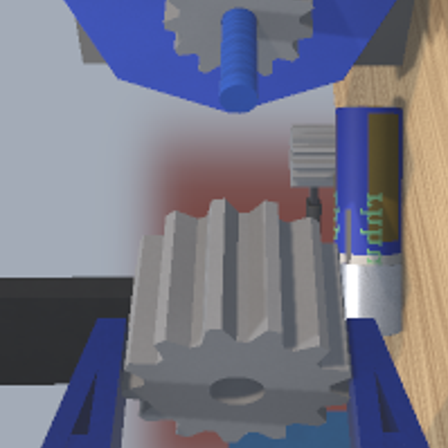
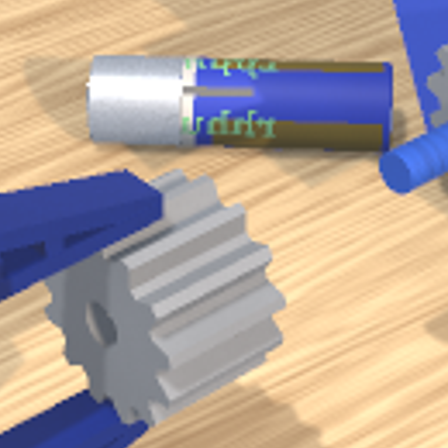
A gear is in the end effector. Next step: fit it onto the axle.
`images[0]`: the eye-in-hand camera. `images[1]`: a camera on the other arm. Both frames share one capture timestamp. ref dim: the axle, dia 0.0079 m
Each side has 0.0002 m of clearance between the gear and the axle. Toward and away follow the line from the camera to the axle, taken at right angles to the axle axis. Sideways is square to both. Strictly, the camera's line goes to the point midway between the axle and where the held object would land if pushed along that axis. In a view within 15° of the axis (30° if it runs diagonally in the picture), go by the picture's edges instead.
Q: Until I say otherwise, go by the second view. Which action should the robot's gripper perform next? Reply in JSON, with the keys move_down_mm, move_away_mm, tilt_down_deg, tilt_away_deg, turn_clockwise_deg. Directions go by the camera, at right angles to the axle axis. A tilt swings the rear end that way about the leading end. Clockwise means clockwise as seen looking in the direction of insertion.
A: {"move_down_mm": 0.0, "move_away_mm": 0.0, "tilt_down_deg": 0, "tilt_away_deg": 0, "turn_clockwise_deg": 0}
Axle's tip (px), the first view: (238, 99)
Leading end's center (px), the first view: (238, 265)
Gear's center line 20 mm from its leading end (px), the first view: (237, 373)
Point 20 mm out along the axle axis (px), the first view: (238, 171)
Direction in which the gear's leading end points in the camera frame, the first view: [-0.01, -0.70, 0.71]
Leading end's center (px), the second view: (214, 267)
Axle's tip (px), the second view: (395, 173)
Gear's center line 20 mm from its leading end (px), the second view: (116, 317)
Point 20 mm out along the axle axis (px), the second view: (311, 217)
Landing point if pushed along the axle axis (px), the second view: (395, 173)
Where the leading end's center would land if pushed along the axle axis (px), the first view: (238, 99)

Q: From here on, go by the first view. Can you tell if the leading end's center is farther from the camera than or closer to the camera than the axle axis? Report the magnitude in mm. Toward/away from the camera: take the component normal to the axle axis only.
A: Farther, 0.1 mm
